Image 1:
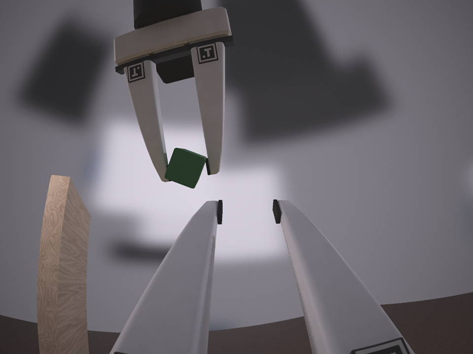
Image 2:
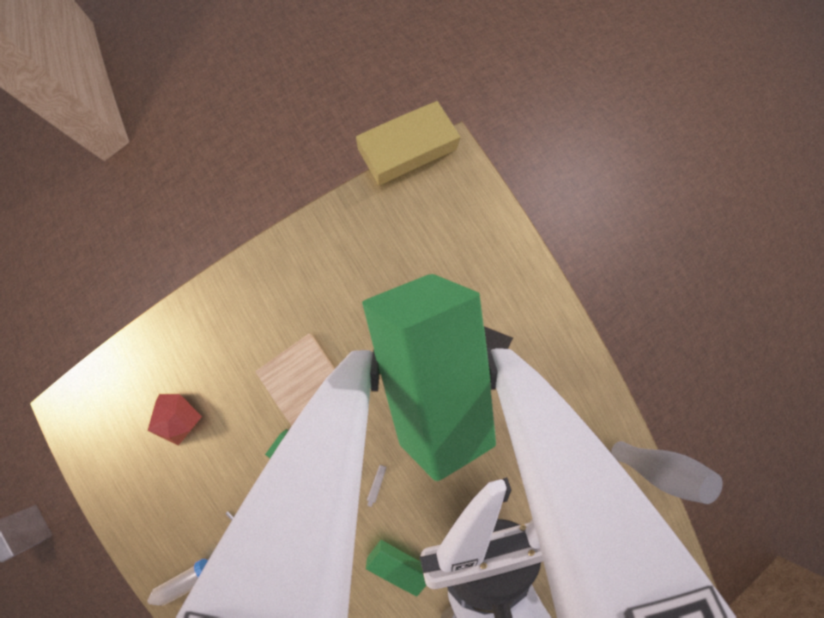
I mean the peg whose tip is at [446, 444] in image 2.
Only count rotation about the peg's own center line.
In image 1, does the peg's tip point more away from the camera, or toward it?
toward

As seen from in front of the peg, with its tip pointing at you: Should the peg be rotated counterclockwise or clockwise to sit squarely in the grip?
counterclockwise

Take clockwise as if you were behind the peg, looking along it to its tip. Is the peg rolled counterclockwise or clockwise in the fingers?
counterclockwise

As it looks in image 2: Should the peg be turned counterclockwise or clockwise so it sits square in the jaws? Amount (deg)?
31° clockwise

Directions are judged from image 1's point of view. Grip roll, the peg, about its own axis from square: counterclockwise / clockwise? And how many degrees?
31° clockwise
